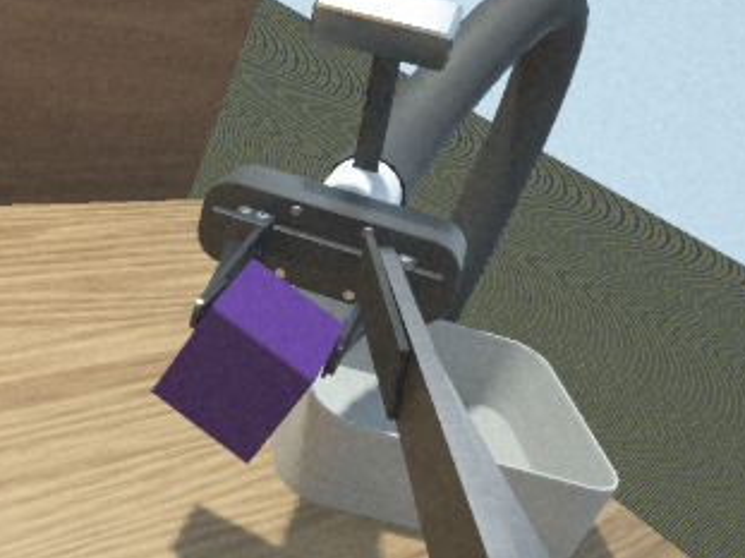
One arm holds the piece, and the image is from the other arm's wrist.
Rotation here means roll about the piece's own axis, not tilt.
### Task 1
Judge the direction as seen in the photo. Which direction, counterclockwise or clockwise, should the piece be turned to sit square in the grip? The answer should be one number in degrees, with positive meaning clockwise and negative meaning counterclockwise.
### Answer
-20
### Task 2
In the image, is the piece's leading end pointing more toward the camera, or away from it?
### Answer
Toward
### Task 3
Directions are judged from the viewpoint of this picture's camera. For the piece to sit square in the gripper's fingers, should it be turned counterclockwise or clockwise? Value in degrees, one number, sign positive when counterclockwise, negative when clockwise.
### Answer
20
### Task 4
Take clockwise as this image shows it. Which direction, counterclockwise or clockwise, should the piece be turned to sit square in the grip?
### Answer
Counterclockwise
